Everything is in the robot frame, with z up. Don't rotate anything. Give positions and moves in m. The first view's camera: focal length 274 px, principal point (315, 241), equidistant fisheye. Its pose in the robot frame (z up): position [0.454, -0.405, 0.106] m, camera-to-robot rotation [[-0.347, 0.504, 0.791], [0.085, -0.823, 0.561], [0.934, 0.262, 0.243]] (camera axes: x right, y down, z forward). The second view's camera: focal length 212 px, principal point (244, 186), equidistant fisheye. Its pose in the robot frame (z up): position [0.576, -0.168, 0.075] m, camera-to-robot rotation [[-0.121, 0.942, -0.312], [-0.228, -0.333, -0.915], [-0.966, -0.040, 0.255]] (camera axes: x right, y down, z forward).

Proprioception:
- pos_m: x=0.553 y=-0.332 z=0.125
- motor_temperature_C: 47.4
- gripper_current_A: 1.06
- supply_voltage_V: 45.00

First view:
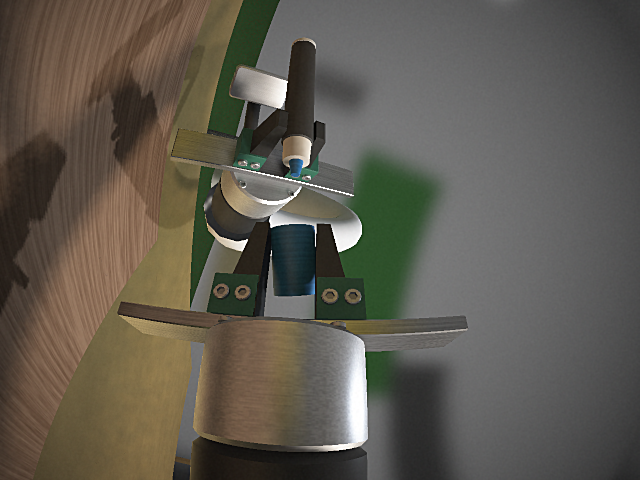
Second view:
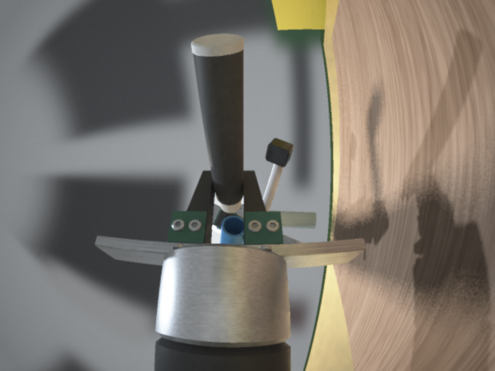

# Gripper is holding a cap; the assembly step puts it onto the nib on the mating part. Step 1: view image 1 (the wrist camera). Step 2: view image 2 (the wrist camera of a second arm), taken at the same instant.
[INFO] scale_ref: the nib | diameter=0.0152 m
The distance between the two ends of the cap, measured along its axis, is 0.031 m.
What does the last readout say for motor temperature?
47.4 C
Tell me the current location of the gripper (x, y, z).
x=0.553 y=-0.332 z=0.125
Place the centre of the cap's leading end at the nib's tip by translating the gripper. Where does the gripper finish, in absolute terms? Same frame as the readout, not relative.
x=0.546 y=-0.305 z=0.120
